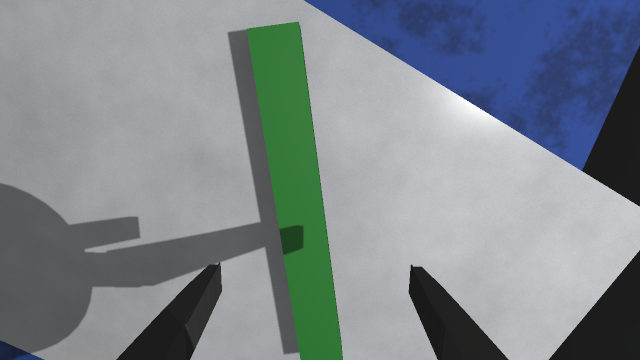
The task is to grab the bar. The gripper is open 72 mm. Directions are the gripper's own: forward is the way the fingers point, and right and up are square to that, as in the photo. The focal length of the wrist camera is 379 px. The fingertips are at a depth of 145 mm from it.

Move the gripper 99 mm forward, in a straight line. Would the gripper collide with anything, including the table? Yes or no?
Yes

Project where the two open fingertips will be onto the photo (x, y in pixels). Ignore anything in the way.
[259, 200] and [373, 201]
